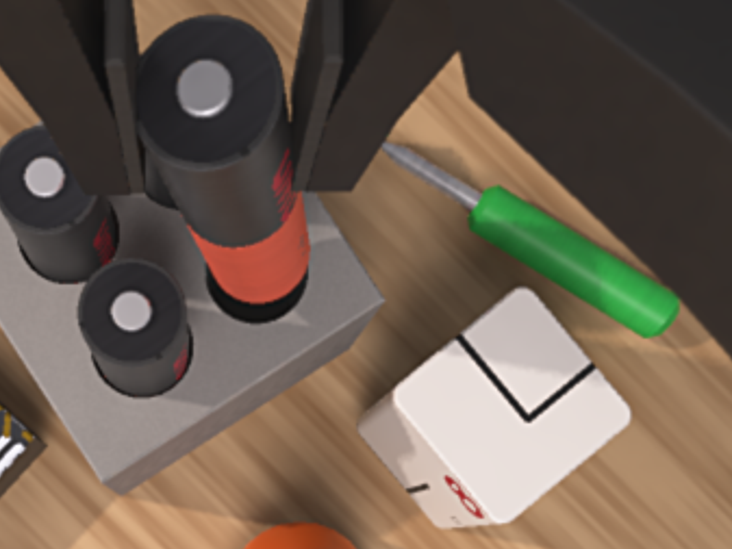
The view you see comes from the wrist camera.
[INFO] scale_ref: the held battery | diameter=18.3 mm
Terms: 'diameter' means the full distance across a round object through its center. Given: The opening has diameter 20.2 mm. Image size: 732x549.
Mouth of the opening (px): [256, 272]
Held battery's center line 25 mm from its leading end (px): [244, 206]

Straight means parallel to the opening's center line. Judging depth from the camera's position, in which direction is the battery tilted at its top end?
Toward the camera's position

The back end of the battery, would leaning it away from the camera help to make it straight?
Yes
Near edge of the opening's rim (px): [246, 323]

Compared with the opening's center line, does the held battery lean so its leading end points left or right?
Right

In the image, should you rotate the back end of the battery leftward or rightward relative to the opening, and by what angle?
Rightward, 8.7°
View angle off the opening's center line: 16.1°
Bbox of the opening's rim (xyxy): [204, 220, 308, 324]
